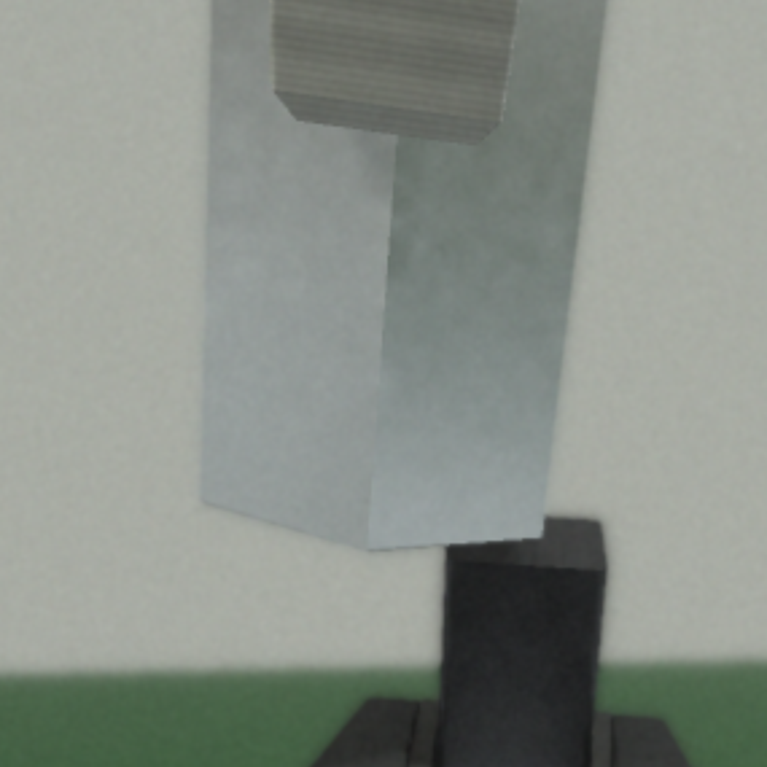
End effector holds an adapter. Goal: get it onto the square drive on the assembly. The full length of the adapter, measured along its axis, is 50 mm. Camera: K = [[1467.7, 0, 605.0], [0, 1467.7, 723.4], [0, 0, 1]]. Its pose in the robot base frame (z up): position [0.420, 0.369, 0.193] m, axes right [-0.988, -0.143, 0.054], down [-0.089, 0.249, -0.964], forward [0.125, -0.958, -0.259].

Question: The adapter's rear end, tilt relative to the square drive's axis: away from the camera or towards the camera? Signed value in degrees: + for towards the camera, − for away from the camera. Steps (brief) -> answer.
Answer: If it were straight, the adapter would be seen about 72° from end-on
It's seen about 74° from end-on
Its rear end leans 74 - 72 = 2° away from the camera, so its leading end points towards the camera
=> -2
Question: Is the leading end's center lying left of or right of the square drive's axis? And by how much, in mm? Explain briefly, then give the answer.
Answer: Leading end at (378, 495), square drive at (527, 537)
Gap along the axis ≈ 3.0 mm
Pushed straight on, it lands at (377, 532)
Its miss has a component of 149.5 px left
Scale that way ≈ 12.71 px/mm
Offset = 149.5 / 12.71 = 11.8 mm
=> left, 11.8 mm
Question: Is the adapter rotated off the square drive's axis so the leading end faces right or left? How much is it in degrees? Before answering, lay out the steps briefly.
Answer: Leading end at (378, 495)
20 mm back along its center line: (398, 227)
If it were straight, that would be at (383, 226)
The difference has a component of 14.6 px right
At about 14.08 px/mm, that's 14.6 / 14.08 = 1.0 mm
Its rear end leans asin(1.0 / 20) = 3° that way, so its leading end points left
=> left, 3°
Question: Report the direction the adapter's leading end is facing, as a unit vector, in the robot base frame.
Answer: [0.10, -0.15, -0.98]
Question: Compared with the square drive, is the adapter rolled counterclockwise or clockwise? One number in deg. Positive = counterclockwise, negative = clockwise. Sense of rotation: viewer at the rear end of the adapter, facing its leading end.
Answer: 2
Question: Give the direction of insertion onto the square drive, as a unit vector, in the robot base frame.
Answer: [0.06, -0.18, -0.98]
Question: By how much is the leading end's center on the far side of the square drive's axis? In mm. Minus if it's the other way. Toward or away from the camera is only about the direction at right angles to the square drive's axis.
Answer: -0.6
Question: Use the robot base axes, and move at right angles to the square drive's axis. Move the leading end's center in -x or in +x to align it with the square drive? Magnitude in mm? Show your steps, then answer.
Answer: Move right ≈ 11.8 mm, along [-0.97, -0.24, -0.02]
Move away from the camera ≈ 0.6 mm, along [0.23, -0.95, 0.19]
x: 11.8 × -0.97 + 0.6 × 0.23 = -11.3 mm
=> -x, 11.3 mm
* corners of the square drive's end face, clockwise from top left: (451, 507), (602, 518), (610, 570), (442, 559)
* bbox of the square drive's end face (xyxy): [442, 507, 610, 570]
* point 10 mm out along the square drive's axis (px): (535, 414)
